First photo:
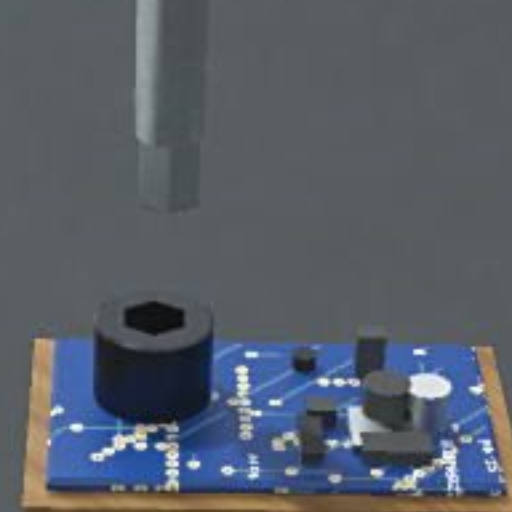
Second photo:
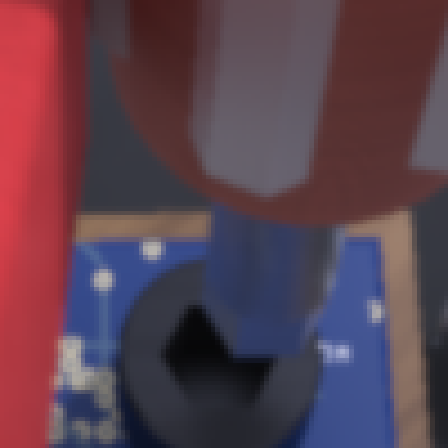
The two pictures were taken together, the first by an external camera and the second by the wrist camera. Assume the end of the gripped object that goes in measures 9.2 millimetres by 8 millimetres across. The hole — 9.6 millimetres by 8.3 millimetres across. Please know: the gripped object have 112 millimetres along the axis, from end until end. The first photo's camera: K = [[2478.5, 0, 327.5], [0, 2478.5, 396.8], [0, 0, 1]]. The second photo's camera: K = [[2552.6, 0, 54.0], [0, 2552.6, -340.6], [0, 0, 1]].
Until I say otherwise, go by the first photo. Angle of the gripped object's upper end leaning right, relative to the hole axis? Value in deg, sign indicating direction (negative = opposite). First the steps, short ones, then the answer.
Tip at (168, 199)
20 mm back along its center line: (171, 62)
If it were straight, that would be at (171, 61)
The difference has a component of 0.1 px right
At about 7.78 px/mm, that's 0.1 / 7.78 = 0.0 mm
Its upper end leans asin(0.0 / 20) = 0° that way
=> 0

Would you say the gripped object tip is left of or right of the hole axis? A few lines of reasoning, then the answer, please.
Tip at (168, 199), hole at (154, 318)
Gap along the axis ≈ 16.9 mm
Pushed straight in, it lands at (165, 309)
Its miss has a component of 10.7 px right
Scale that way ≈ 7.36 px/mm
Offset = 10.7 / 7.36 = 1.5 mm
=> Right

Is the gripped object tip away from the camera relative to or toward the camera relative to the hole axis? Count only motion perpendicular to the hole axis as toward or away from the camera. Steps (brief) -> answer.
The first photo: tip at (168, 199), hole at (154, 318)
The second photo: tip at (263, 305), hole at (220, 354)
Let g be the gap along the axis, d the offset away from the first photo's camera, and s the offset to the right in the first photo
s ≈ 1.4 mm
In the first photo it looks 15.8 mm out along the axis: 0.86 g + 0.5 d = 15.8
In the second photo it looks 2.6 mm across the axis (right is positive): 0.98 d + 0.18 s = 2.6
Solving: g = 17.0 mm, d = 2.4 mm
=> Away

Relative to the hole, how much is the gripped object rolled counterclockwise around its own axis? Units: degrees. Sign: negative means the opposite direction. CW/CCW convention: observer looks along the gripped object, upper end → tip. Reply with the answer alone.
0
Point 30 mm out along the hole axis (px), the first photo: (159, 117)
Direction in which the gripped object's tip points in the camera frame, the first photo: [-0.06, 0.84, 0.53]
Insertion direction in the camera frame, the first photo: [-0.06, 0.85, 0.53]
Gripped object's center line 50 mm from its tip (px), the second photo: (309, 27)
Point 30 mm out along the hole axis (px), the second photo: (240, 224)
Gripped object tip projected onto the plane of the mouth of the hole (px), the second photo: (250, 373)

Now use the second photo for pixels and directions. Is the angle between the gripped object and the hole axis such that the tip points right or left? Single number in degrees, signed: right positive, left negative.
1
